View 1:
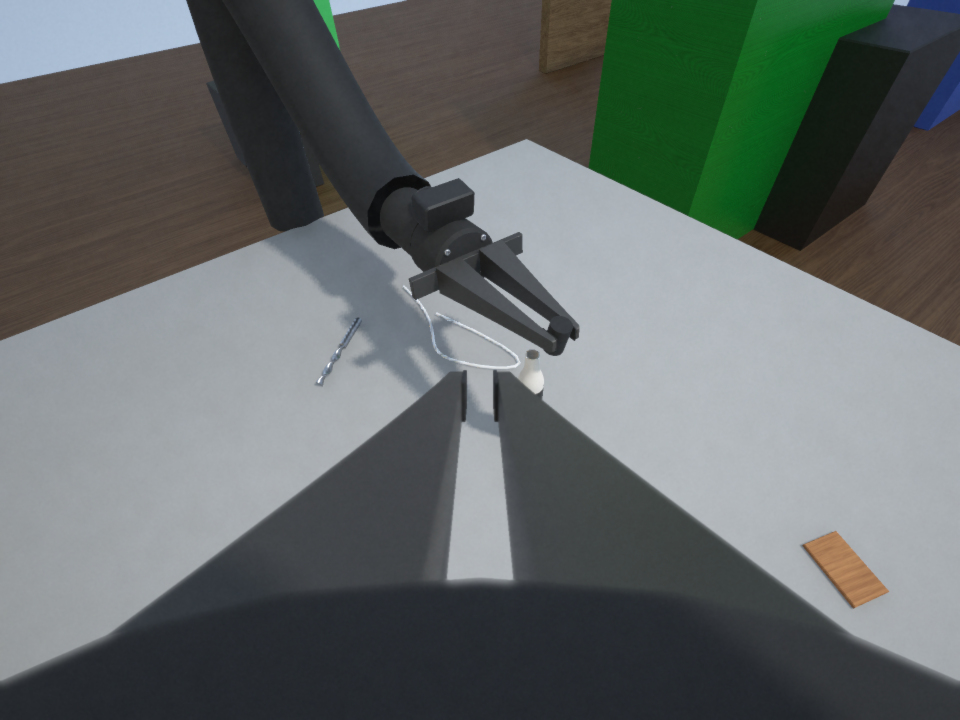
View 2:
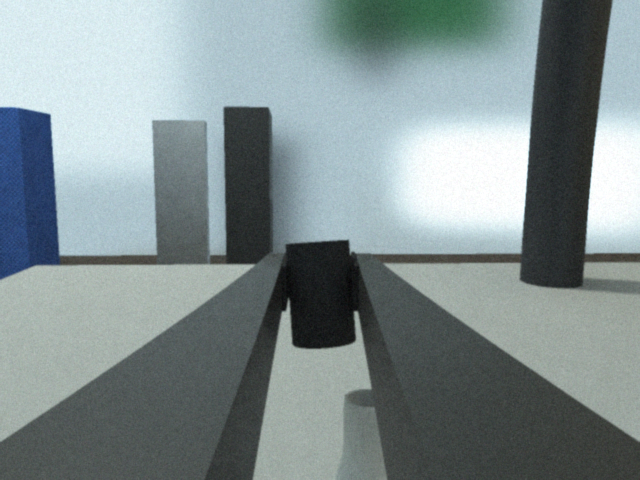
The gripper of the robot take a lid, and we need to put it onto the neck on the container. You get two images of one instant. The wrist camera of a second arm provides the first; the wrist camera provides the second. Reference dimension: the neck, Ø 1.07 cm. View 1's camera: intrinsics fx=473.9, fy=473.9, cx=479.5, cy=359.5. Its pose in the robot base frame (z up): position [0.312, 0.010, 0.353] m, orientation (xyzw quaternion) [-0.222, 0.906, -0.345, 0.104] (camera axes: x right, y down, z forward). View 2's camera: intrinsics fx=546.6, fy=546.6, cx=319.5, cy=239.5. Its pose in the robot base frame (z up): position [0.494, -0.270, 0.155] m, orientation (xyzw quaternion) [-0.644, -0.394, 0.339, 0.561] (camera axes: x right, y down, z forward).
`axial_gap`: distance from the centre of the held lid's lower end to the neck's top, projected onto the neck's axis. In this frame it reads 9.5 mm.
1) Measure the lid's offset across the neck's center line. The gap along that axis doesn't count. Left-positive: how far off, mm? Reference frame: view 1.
-14 mm

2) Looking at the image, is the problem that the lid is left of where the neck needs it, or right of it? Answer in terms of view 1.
It's right of it.

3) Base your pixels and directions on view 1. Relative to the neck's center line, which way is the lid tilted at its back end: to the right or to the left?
Right

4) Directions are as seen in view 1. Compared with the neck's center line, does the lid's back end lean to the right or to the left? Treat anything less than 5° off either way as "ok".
Right

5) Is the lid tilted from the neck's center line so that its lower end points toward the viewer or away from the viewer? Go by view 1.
Away

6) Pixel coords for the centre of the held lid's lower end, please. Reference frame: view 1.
[552, 347]

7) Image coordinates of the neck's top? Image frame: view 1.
[532, 354]

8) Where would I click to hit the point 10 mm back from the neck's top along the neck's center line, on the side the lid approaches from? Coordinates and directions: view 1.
[533, 344]

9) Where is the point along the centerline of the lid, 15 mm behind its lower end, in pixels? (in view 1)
[558, 333]

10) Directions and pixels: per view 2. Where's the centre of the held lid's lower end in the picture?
[324, 342]

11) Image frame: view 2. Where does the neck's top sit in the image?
[367, 398]

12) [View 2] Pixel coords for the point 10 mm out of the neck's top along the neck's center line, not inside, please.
[368, 355]

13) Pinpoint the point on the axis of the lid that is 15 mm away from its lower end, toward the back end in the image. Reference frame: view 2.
[319, 280]

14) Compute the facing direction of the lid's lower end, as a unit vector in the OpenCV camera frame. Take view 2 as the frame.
[0.07, 1.00, -0.01]

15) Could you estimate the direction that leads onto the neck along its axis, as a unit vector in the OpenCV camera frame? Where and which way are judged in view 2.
[-0.01, 0.99, 0.14]

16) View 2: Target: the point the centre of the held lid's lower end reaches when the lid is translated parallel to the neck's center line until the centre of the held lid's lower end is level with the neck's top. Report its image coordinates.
[324, 380]

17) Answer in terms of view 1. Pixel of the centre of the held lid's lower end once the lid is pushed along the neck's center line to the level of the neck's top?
[551, 356]
